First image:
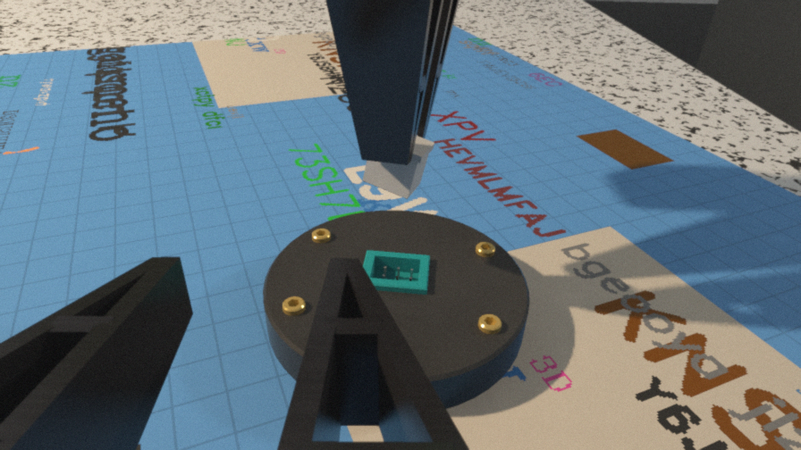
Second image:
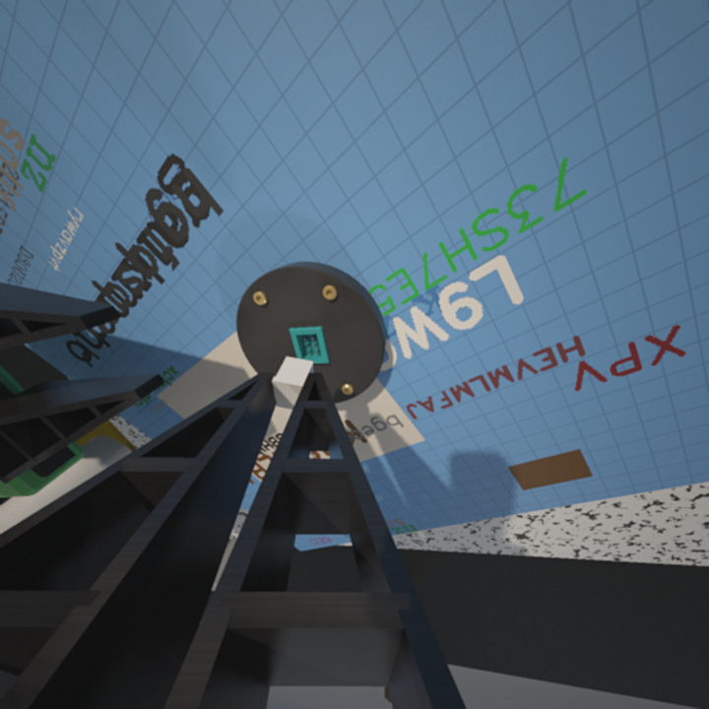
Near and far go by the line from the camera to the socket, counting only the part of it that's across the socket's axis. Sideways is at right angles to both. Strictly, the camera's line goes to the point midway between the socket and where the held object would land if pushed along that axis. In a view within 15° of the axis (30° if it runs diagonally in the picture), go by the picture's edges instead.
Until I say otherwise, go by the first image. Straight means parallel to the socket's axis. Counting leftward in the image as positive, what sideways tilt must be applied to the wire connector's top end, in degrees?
11°
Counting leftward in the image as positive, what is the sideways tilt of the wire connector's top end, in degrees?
-11°
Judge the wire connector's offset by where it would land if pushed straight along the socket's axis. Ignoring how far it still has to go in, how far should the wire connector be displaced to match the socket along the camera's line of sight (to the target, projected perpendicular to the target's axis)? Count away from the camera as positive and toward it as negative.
-6.4 mm
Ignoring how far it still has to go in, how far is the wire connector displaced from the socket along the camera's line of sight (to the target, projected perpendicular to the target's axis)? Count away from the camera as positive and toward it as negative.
+6.4 mm
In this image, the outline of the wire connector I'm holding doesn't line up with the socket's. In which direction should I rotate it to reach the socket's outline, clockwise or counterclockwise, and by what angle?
Counterclockwise, 16°.
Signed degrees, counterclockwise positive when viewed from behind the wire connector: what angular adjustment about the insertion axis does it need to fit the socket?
+16
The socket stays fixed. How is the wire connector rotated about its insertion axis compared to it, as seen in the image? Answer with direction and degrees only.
clockwise 16 degrees
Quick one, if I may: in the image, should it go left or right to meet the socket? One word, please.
right
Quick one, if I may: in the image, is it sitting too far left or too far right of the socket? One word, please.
left
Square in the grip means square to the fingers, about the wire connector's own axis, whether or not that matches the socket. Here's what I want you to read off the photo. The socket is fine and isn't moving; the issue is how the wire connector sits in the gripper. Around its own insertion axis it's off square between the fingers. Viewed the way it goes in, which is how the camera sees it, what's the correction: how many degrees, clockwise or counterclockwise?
6 degrees counterclockwise
